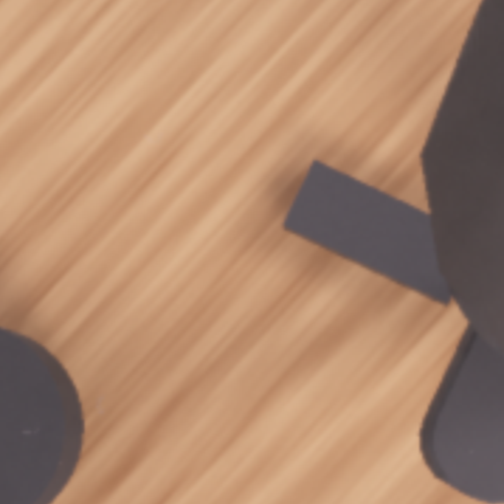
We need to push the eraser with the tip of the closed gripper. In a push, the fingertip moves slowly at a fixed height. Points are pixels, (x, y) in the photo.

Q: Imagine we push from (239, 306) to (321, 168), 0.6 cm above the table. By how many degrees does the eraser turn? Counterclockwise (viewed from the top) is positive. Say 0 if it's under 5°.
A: -36
